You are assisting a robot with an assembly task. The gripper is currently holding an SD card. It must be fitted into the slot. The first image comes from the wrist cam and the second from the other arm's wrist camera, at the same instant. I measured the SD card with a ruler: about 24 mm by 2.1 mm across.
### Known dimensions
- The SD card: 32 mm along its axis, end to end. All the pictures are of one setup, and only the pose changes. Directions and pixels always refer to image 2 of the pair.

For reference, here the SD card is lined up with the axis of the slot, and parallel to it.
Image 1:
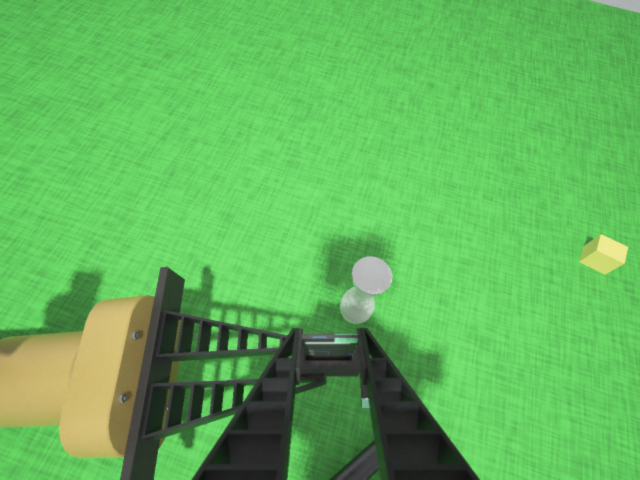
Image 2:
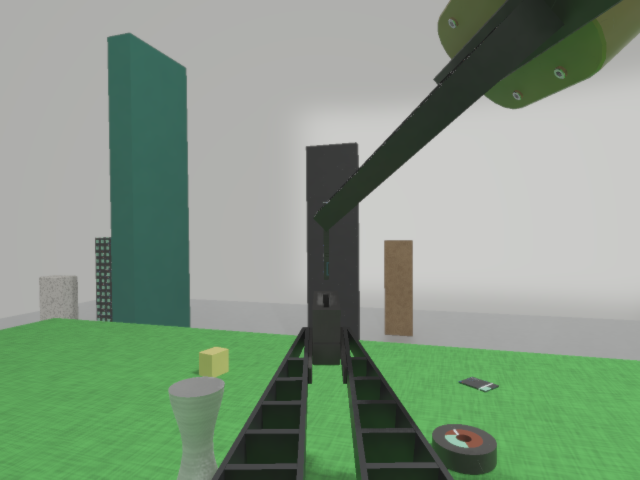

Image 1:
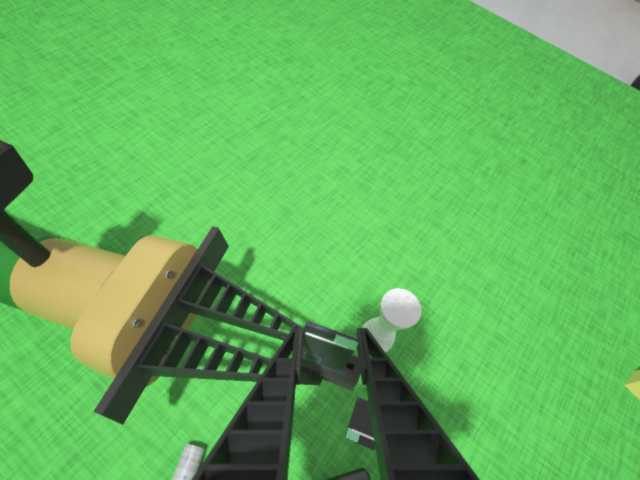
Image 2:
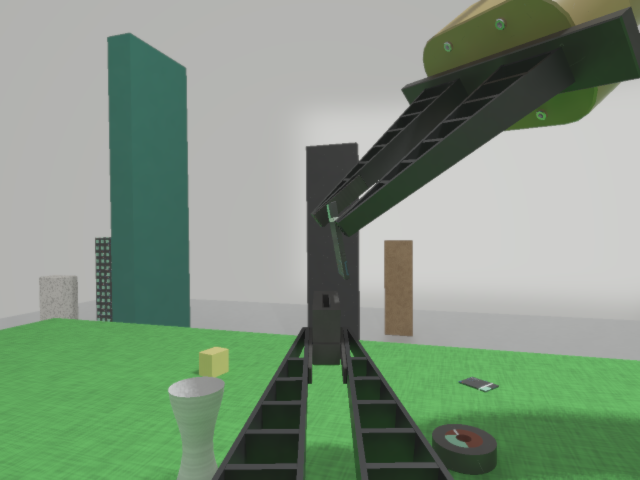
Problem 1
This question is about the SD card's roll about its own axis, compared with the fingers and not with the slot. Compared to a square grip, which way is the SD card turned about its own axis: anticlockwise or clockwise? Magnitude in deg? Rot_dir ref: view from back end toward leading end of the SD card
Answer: Clockwise, 16°
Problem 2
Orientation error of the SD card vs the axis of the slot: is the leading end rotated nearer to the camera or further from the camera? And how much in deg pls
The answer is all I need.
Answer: Nearer, 3°
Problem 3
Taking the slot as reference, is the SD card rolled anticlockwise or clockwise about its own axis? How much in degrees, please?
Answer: Anticlockwise, 4°
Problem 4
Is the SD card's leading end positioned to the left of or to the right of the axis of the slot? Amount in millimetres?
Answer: Right, 7.9 mm
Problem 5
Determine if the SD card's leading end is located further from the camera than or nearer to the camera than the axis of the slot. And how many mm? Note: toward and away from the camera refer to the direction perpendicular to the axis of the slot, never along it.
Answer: Nearer, 4.2 mm
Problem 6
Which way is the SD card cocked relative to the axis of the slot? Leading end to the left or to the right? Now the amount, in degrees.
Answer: Right, 10°
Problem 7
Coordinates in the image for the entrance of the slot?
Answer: [326, 299]
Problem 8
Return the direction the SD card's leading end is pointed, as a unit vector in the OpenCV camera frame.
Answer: [0.18, 0.98, 0.04]

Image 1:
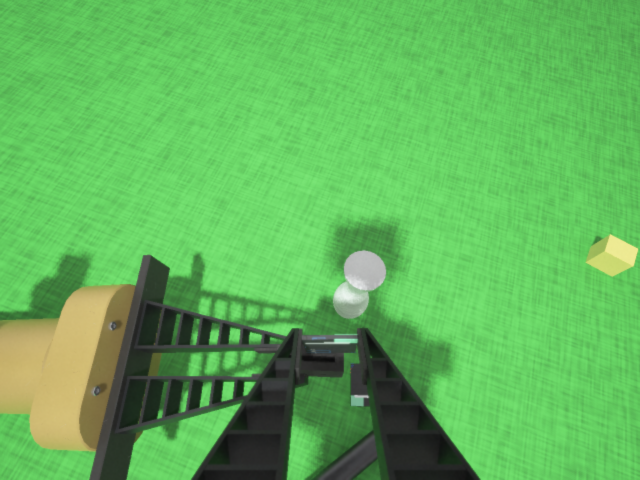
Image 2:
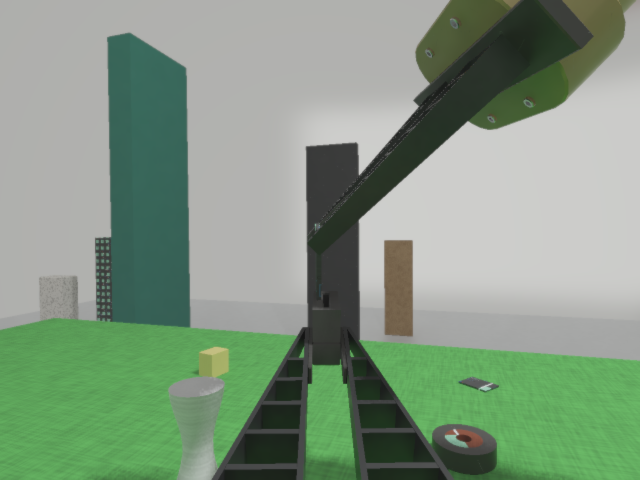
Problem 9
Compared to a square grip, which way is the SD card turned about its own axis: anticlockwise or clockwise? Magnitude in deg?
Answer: 0°
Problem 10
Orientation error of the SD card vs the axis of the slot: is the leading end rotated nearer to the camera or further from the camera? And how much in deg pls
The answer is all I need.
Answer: Further, 2°
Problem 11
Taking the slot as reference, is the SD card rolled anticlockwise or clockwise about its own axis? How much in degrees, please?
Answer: Anticlockwise, 2°
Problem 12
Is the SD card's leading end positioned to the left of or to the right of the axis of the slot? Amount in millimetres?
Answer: Left, 3.6 mm
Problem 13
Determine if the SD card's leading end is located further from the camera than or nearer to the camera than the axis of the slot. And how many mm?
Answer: Further, 10.2 mm
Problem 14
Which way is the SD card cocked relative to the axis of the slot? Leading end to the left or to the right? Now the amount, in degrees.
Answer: 0°
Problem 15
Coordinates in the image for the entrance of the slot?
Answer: [326, 299]
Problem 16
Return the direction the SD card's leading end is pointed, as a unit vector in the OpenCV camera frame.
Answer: [0.00, 0.99, 0.14]
